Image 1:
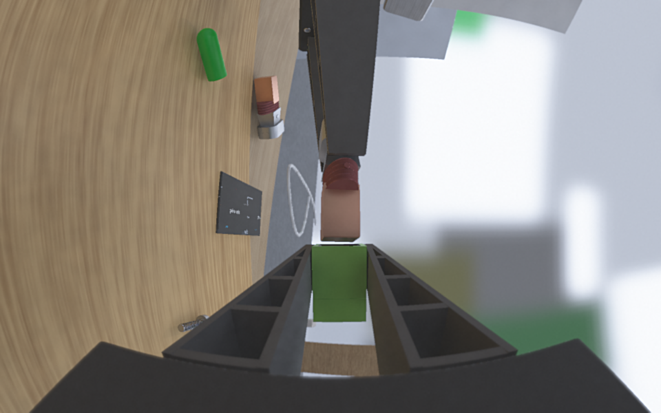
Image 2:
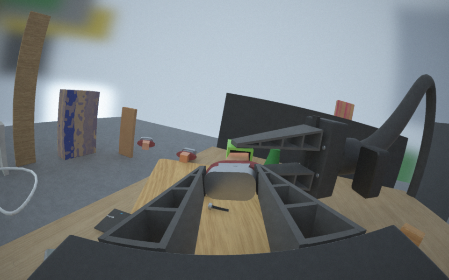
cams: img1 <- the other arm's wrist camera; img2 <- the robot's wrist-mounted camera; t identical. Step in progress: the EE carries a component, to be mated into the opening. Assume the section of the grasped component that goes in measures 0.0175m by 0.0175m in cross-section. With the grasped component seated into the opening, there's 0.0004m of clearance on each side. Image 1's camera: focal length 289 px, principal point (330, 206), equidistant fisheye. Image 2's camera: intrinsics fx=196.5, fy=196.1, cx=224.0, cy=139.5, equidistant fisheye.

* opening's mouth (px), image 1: (339, 244)
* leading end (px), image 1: (339, 239)
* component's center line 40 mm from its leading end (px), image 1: (339, 163)
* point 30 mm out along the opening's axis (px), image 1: (338, 183)
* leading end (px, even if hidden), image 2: (239, 161)
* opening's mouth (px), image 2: (239, 160)
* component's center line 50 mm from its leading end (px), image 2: (231, 181)
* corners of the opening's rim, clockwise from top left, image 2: (230, 150), (249, 152), (247, 170), (228, 168)
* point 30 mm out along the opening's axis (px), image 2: (241, 172)
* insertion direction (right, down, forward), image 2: [0.02, -0.22, 0.98]
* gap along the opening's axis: 2.4 mm
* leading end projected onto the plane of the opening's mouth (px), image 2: (239, 160)
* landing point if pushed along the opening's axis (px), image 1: (339, 244)
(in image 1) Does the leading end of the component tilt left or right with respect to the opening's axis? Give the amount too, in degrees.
left, 0.9 degrees
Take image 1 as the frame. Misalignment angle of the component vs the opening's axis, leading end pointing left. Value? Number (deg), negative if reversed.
0.9
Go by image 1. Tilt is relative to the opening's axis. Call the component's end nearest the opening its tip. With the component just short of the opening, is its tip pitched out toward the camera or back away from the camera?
Out toward the camera
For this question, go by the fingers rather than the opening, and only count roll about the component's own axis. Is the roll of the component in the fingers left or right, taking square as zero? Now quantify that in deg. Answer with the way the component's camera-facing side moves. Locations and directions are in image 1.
left, 0.2 degrees
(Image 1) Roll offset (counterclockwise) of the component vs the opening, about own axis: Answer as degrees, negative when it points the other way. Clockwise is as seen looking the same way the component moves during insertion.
8.0
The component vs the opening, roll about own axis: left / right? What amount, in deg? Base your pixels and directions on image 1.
right, 8.0 degrees
